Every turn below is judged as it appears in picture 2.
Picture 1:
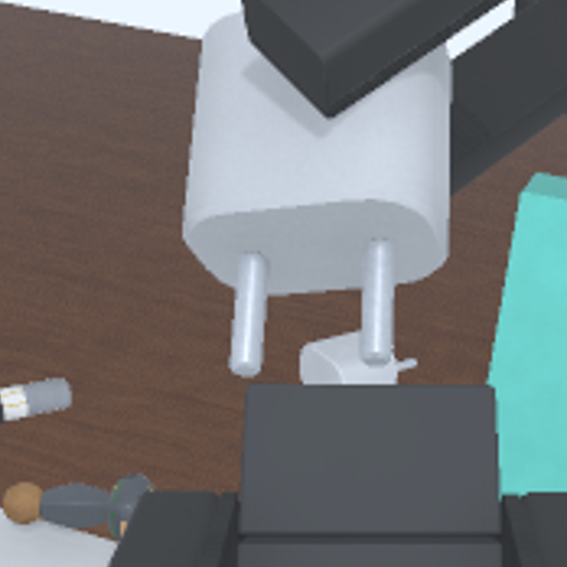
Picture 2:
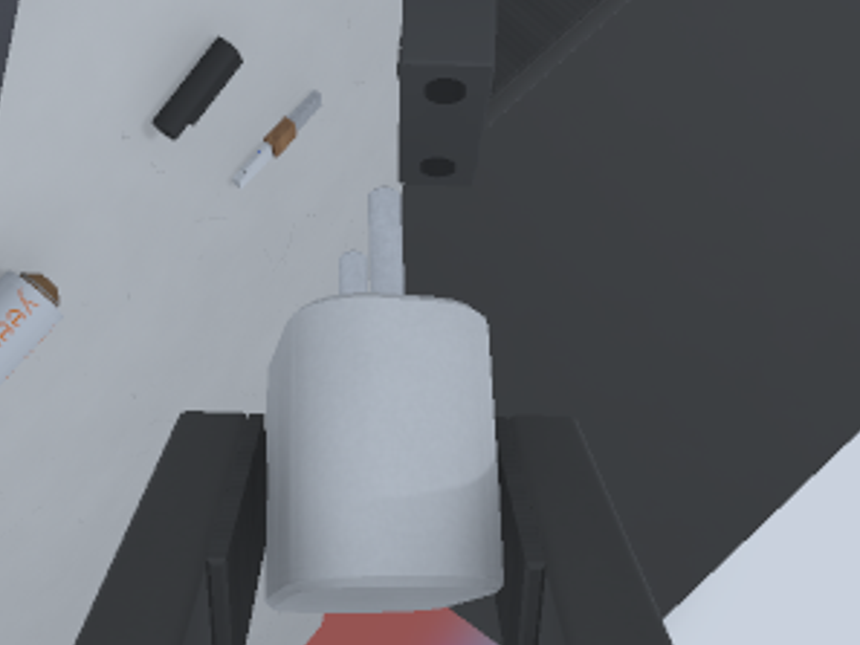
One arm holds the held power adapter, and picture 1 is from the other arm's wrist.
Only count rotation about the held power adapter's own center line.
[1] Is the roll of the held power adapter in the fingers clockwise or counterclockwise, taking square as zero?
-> clockwise
